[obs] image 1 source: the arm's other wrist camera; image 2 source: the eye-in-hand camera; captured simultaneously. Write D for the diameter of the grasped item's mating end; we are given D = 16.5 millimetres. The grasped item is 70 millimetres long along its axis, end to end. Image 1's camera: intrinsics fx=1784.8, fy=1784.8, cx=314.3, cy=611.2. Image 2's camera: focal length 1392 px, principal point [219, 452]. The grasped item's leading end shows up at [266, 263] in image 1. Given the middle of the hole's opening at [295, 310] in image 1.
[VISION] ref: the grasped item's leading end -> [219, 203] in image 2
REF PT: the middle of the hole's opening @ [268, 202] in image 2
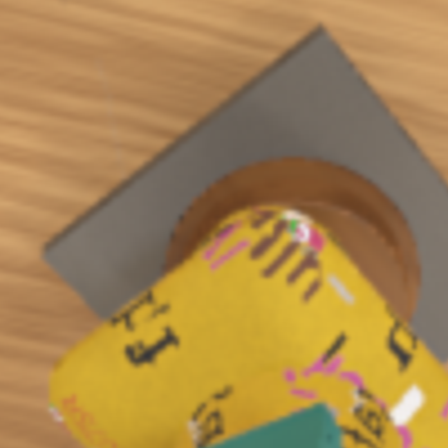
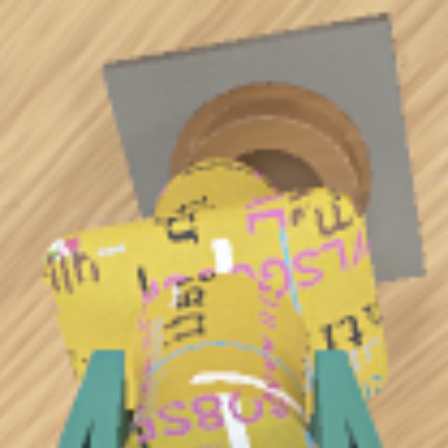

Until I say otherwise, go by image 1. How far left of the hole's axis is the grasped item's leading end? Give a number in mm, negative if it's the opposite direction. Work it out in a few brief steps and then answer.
Tip at [266, 263], hole at [295, 310]
Gap along the axis ≈ 0.7 mm
Pushed straight in, it lands at [266, 261]
Its miss has a component of 24.7 px left
Scale that way ≈ 8.04 px/mm
Offset = 24.7 / 8.04 = 3.1 mm
=> 3.1

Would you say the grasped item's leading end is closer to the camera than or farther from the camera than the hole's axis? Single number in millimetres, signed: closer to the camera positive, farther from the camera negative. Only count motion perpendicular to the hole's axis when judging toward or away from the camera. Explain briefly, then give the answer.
Image 1: tip at [266, 263], hole at [295, 310]
Image 2: tip at [219, 203], hole at [268, 202]
Let g be the gap along the axis, d the offset away from image 1's camera, and s the offset to the right in image 1
s ≈ -3.1 mm
In image 1 it looks -6.0 mm out along the axis: 0.46 g + 0.89 d + 0.01 s = -6.0
In image 2 it looks -7.6 mm across the axis (right is positive): 0.95 d + 0.32 s = -7.6
Solving: g = 0.5 mm, d = -7.0 mm
=> 7.0

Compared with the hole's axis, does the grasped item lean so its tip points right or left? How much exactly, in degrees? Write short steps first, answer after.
Tip at [266, 263]
30 mm back along its center line: [281, 399]
If it were straight, that would be at [274, 384]
The difference has a component of 5.7 px right
At about 9.11 px/mm, that's 5.7 / 9.11 = 0.6 mm
Its rear end leans asin(0.6 / 30) = 1° that way, so its tip points left
=> 1° left

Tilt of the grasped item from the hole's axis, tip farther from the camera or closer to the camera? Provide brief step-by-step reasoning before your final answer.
If it were straight, the grasped item would be seen about 26° from end-on
It's seen about 30° from end-on
Its rear end leans 30 - 26 = 4° farther from the camera, so its tip points closer to the camera
=> closer
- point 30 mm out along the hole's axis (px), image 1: [306, 433]
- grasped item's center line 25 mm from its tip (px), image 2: [219, 283]
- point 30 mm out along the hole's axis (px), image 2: [258, 298]
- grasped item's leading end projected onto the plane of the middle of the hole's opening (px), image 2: [220, 201]

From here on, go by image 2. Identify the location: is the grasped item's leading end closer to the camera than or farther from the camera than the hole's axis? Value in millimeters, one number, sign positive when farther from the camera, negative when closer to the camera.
0.9
